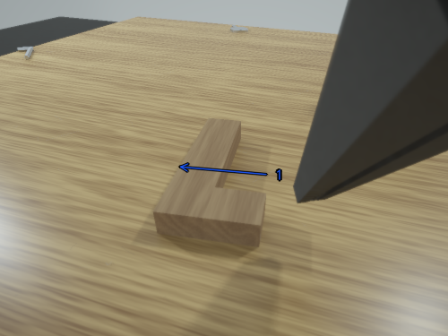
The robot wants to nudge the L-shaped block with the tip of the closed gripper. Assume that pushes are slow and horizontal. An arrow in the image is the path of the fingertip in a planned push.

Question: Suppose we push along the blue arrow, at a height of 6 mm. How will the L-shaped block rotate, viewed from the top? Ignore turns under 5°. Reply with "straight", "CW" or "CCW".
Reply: CCW
